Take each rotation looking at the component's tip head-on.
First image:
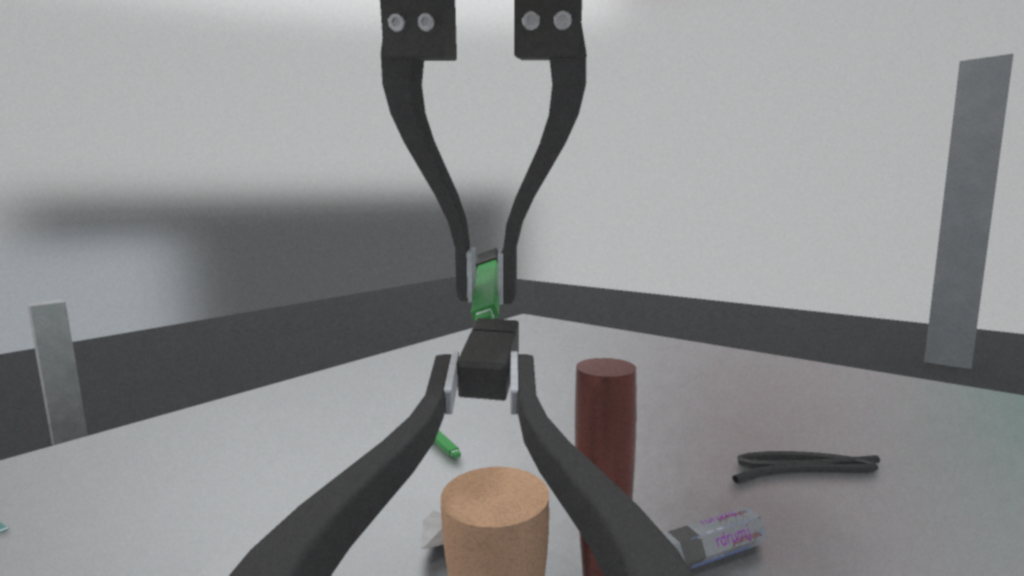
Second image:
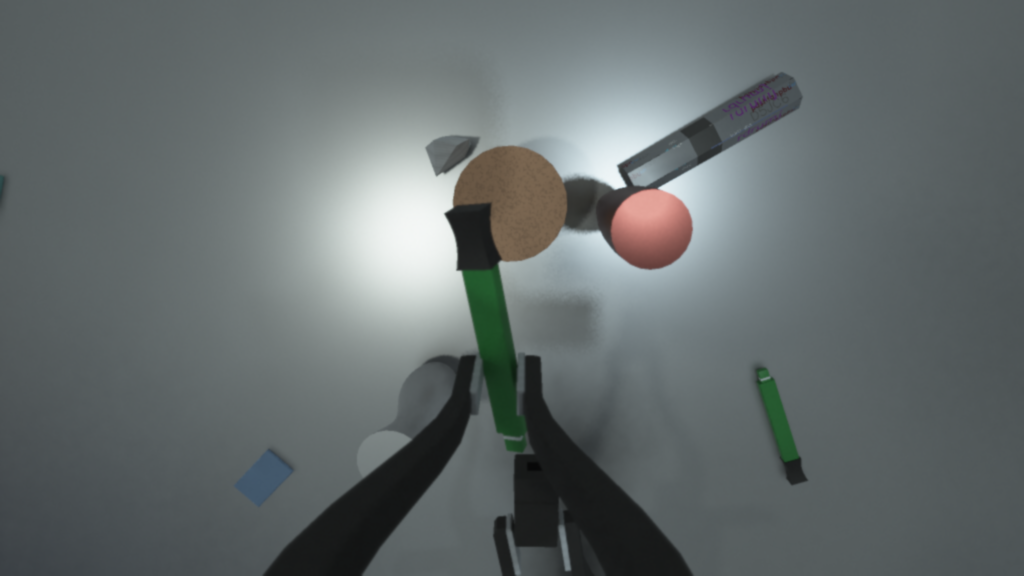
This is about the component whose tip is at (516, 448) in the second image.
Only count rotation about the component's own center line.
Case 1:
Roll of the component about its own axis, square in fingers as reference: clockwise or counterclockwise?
Counterclockwise
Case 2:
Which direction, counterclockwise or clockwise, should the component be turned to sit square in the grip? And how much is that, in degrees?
20° clockwise
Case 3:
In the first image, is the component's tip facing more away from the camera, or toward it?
Toward
